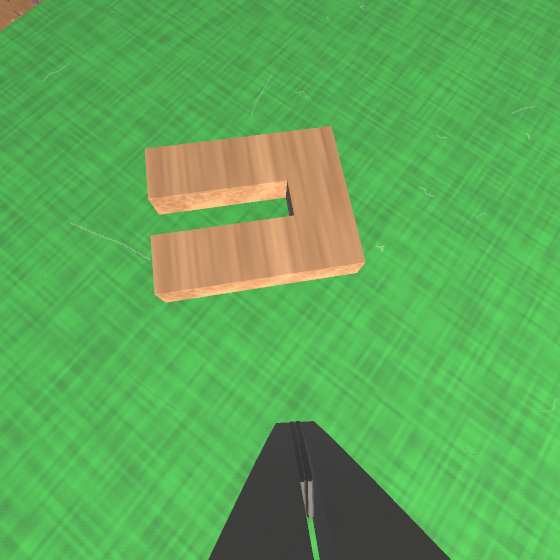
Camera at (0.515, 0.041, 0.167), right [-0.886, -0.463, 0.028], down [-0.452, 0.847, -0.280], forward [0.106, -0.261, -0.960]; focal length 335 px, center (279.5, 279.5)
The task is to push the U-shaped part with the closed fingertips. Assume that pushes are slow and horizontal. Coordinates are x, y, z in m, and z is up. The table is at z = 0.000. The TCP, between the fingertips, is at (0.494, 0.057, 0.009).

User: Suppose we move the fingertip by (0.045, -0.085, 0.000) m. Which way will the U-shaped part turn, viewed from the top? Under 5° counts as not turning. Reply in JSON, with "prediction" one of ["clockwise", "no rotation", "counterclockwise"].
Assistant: {"prediction": "counterclockwise"}

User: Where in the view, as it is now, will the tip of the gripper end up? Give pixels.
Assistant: (292, 231)

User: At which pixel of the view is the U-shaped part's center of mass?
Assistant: (257, 210)

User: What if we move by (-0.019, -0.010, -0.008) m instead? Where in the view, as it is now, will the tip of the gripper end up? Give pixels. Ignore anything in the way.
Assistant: (339, 431)
